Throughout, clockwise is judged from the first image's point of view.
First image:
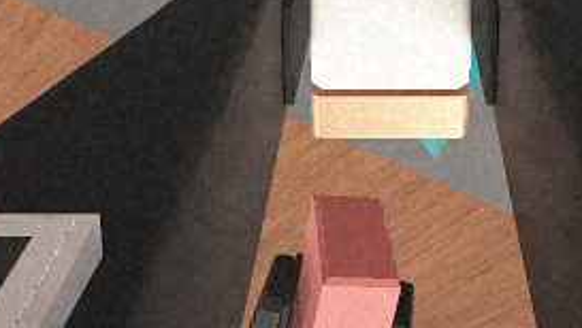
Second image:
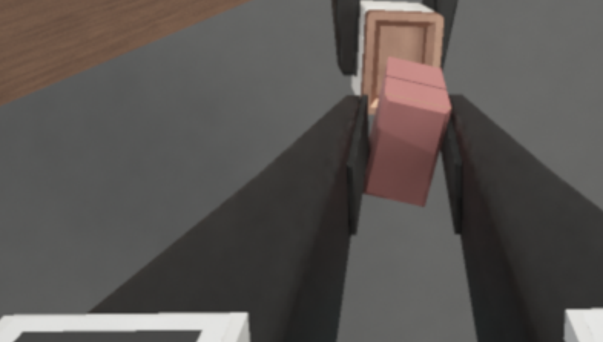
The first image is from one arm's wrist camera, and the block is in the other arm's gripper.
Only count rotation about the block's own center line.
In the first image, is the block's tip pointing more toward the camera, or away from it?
toward
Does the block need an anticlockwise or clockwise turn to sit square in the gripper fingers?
clockwise
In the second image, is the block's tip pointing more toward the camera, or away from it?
away
